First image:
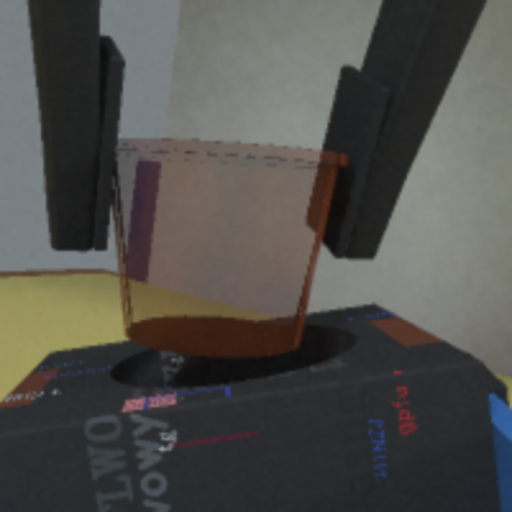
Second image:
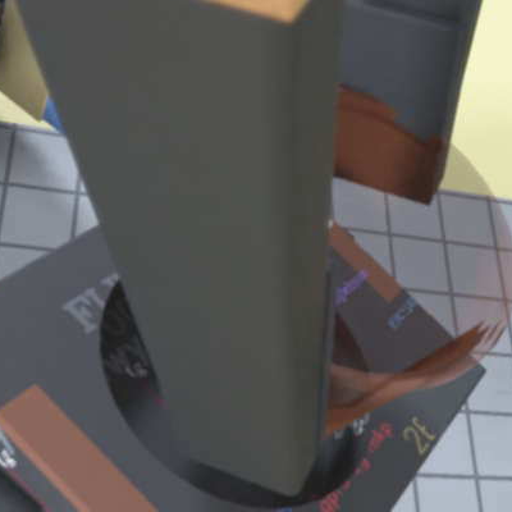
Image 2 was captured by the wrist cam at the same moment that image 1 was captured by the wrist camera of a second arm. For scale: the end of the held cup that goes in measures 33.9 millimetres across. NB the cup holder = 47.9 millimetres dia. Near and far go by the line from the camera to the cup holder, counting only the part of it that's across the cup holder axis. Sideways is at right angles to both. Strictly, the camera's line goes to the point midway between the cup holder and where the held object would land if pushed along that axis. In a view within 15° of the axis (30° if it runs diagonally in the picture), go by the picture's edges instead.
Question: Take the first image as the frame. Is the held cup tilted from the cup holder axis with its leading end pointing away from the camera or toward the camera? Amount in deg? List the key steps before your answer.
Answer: If it were straight, the held cup would be seen about 80° from end-on
It's seen about 78° from end-on
Its back end leans 80 - 78 = 2° toward the camera, so its leading end points away from the camera
So: away, 2°
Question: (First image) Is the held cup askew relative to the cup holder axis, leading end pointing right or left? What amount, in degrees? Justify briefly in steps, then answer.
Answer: Leading end at [212, 336]
30 mm back along its center line: [221, 180]
If it were straight, that would be at [189, 181]
The difference has a component of 31.8 px right
At about 5.28 px/mm, that's 31.8 / 5.28 = 6.0 mm
Its back end leans asin(6.0 / 30) = 12° that way, so its leading end points left
So: left, 12°
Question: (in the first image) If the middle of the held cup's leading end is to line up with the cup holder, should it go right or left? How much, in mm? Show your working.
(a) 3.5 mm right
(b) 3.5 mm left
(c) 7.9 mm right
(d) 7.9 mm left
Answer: Leading end at [212, 336], cup holder at [232, 352]
Gap along the axis ≈ 3.6 mm
Pushed straight in, it lands at [214, 354]
Its miss has a component of 18.1 px left
Scale that way ≈ 5.14 px/mm
Offset = 18.1 / 5.14 = 3.5 mm
So: a
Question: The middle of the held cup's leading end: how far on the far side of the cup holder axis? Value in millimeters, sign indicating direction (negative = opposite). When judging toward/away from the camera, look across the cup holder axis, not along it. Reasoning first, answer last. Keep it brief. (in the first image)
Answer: The first image: leading end at [212, 336], cup holder at [232, 352]
The second image: leading end at [272, 343], cup holder at [246, 363]
Let g be the gap along the axis, d the offset away from the first image's camera, and s the offset to the right in the first image
s ≈ -3.5 mm
In the first image it looks 3.7 mm out along the axis: 0.98 g + 0.2 d = 3.7
In the second image it looks 1.0 mm across the axis (right is positive): 1.0 d - 0.09 s = 1.0
Solving: g = 3.6 mm, d = 0.7 mm
So: +0.7
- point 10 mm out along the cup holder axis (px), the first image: [225, 301]
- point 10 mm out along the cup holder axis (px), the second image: [277, 329]
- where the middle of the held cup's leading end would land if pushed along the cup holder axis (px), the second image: [262, 355]
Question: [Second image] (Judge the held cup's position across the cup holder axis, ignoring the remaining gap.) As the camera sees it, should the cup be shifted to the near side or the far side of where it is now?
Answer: the near side
